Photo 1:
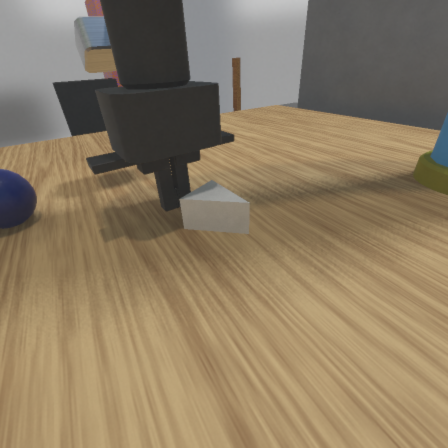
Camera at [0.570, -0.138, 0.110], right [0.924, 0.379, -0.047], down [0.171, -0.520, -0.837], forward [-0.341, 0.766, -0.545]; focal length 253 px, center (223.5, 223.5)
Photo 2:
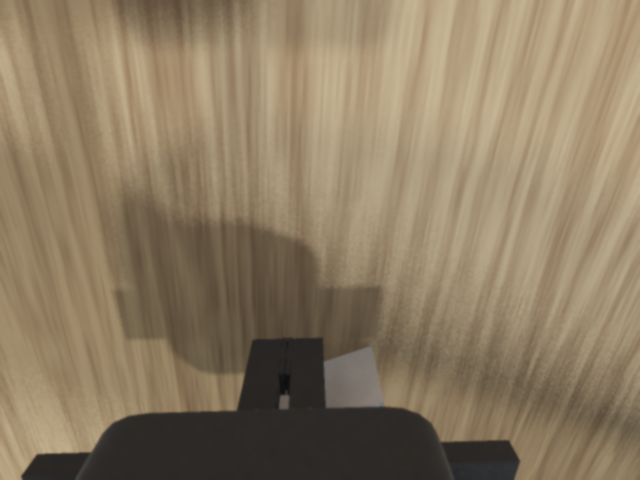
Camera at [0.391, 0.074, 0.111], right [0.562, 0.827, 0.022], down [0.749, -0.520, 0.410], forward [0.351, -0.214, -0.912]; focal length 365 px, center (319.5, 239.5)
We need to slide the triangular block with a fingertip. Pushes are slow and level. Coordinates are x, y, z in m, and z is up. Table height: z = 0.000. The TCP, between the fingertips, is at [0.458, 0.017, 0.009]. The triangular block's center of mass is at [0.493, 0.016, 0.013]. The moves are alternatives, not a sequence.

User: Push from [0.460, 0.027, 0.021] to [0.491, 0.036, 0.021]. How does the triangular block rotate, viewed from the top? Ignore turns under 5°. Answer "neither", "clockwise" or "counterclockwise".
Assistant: clockwise

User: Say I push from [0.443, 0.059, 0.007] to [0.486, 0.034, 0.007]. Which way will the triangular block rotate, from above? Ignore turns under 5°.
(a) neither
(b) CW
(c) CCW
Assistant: b

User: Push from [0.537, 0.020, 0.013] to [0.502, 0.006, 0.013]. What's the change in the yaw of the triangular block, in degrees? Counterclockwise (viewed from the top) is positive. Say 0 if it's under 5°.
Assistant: -58
